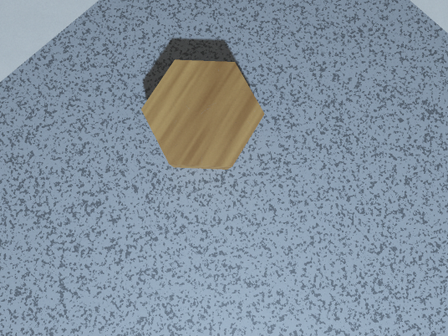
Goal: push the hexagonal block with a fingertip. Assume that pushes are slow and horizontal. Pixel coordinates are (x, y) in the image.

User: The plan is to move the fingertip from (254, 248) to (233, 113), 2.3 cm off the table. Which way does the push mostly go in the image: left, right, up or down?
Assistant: up

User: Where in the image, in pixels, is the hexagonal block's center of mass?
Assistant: (202, 117)

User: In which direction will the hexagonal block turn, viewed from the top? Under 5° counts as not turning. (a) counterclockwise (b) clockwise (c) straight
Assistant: a
